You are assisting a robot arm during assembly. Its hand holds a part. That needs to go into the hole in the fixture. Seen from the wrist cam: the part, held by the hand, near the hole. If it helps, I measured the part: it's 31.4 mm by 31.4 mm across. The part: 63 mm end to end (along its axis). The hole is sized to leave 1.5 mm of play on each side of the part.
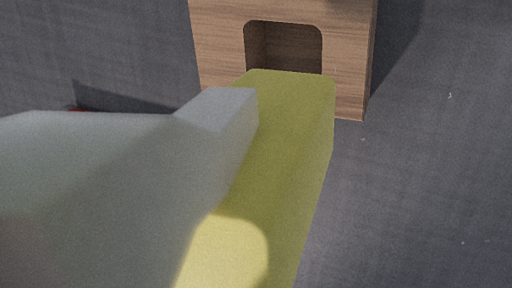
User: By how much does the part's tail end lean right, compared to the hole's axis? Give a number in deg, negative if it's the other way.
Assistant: 4

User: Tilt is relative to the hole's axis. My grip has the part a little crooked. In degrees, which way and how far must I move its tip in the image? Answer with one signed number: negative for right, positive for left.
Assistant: -4°

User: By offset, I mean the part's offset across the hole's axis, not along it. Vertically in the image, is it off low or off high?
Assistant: Low

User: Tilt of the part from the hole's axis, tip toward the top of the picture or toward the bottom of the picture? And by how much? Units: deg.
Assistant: Down, 2°

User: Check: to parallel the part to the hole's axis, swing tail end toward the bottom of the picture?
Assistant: Yes

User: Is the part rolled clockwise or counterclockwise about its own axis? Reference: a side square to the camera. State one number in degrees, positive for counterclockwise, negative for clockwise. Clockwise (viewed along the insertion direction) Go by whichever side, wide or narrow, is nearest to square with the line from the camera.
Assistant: 31

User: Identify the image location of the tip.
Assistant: (290, 113)

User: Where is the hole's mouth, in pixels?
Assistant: (282, 62)

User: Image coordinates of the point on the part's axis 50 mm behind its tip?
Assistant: (216, 223)

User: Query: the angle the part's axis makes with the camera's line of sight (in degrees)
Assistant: 31°

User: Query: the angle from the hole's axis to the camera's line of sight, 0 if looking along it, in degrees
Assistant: 29°

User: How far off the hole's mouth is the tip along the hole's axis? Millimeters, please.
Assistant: 24.7 mm

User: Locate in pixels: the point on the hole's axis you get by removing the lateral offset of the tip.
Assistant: (255, 84)

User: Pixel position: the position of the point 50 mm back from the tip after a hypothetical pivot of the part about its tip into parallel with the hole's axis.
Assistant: (201, 228)

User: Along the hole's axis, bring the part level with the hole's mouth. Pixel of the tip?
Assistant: (311, 87)
